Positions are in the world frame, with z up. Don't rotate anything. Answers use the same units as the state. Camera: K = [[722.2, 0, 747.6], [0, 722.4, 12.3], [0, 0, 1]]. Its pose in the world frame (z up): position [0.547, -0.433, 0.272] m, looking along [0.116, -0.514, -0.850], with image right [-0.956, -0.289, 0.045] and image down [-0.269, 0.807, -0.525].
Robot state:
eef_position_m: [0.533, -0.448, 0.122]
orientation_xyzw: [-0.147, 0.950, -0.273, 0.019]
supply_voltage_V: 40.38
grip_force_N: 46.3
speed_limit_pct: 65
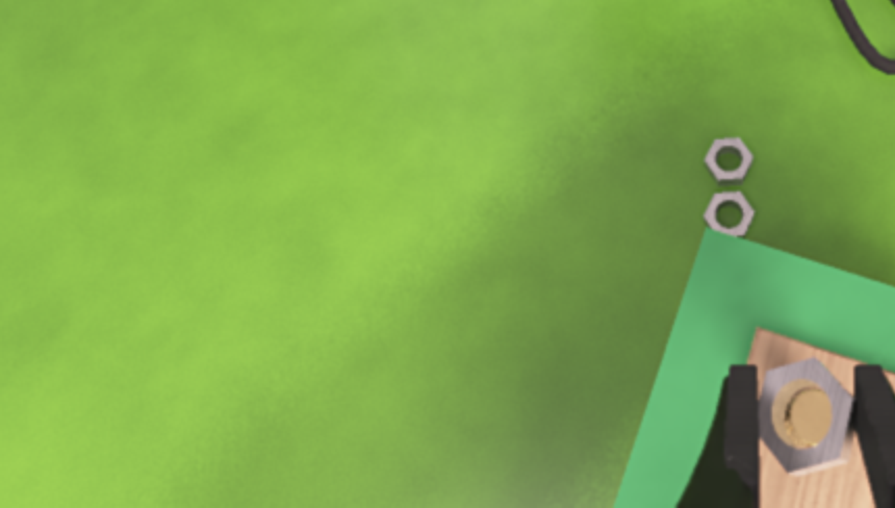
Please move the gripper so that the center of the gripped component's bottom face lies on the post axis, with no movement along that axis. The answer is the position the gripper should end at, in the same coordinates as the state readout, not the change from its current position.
[0.532, -0.449, 0.122]
